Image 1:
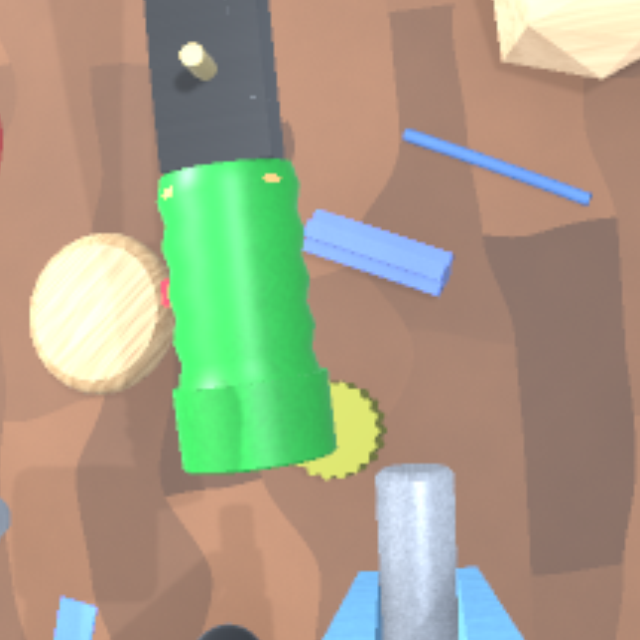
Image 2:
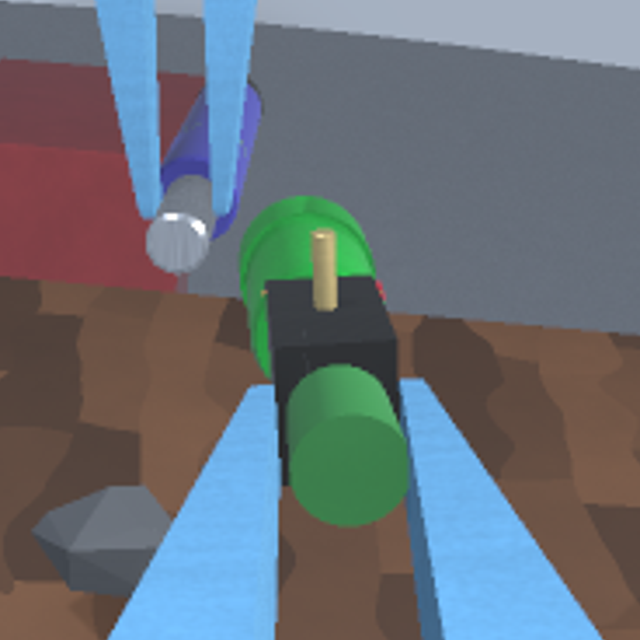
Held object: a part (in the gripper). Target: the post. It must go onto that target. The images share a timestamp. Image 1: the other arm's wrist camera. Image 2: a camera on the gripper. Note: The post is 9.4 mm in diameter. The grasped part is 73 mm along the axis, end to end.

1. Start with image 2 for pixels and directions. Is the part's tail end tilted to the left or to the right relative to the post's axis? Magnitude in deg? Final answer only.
4° right
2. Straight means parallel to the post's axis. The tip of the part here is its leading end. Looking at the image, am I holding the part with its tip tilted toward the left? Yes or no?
Yes
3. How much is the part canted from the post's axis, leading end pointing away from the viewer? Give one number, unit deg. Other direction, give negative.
1
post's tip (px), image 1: (414, 468)
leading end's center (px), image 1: (260, 459)
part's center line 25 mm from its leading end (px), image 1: (235, 254)
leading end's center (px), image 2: (303, 259)
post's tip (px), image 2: (176, 244)
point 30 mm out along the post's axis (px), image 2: (151, 309)
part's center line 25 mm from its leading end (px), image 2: (315, 312)
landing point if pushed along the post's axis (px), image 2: (303, 256)
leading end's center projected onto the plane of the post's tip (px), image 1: (261, 471)
